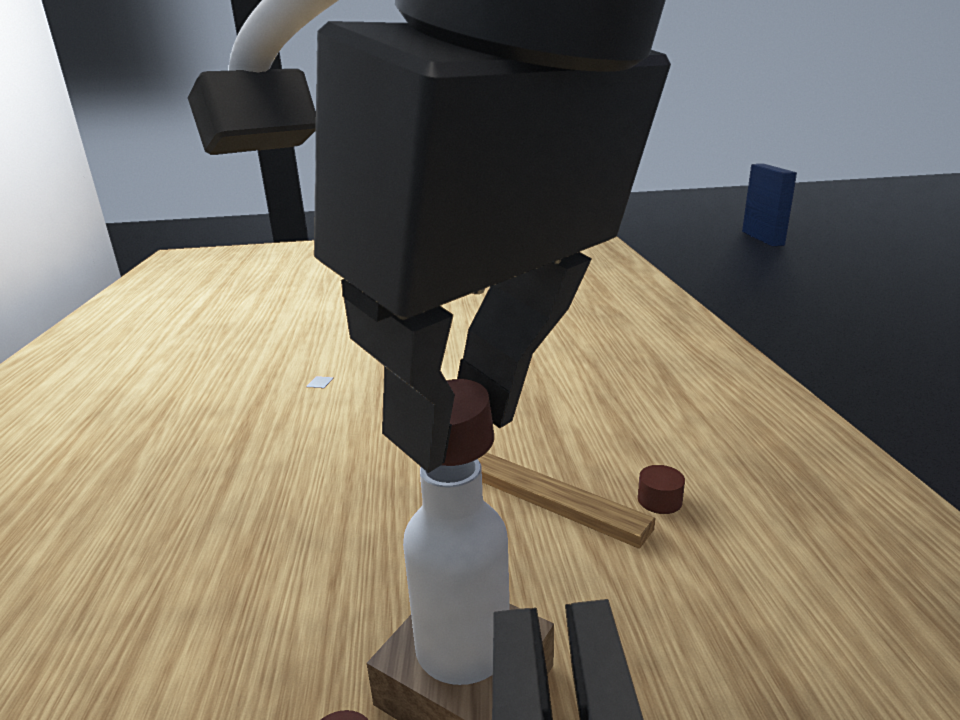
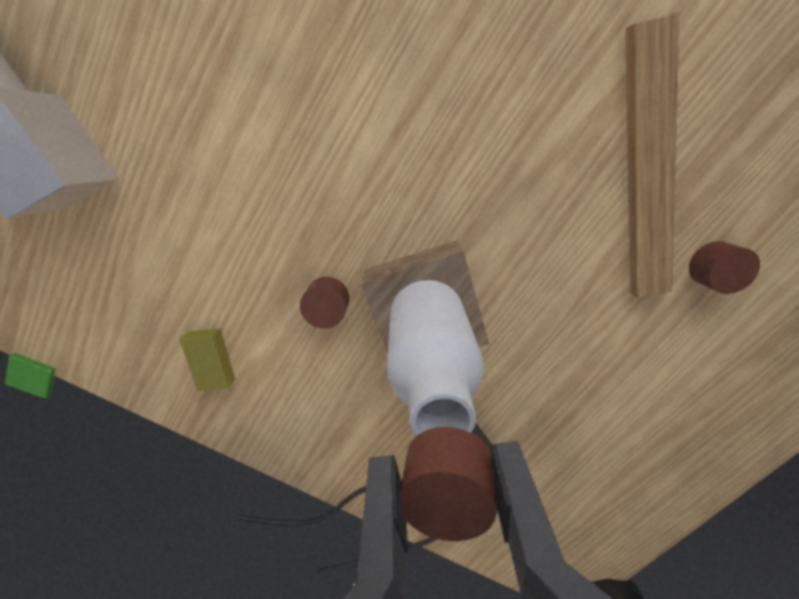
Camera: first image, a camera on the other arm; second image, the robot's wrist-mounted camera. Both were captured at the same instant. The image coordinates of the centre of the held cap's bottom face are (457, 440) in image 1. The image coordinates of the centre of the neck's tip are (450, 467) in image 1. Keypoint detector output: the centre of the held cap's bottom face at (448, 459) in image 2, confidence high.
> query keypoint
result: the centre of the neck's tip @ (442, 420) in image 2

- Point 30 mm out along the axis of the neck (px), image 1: (445, 396)
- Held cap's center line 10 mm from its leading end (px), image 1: (452, 418)
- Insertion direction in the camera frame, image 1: [0.04, 0.91, 0.42]
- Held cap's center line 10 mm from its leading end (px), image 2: (447, 485)
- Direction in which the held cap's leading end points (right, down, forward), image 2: [0.15, -0.40, 0.90]
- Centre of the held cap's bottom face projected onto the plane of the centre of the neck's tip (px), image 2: (444, 430)
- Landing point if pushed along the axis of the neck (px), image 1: (459, 471)
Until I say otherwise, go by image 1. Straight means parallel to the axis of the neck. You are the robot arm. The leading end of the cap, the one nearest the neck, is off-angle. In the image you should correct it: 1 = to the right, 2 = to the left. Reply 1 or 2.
2
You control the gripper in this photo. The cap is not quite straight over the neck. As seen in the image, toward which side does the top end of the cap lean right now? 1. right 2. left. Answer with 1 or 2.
2
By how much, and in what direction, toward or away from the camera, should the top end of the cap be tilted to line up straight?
6.6° away from the camera
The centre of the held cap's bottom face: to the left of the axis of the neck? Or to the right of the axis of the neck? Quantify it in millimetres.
3.0 mm right
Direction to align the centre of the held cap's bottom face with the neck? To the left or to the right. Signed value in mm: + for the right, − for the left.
-3.0
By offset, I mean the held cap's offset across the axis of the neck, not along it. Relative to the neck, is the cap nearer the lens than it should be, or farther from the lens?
Nearer
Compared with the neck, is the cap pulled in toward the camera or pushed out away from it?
Pulled in
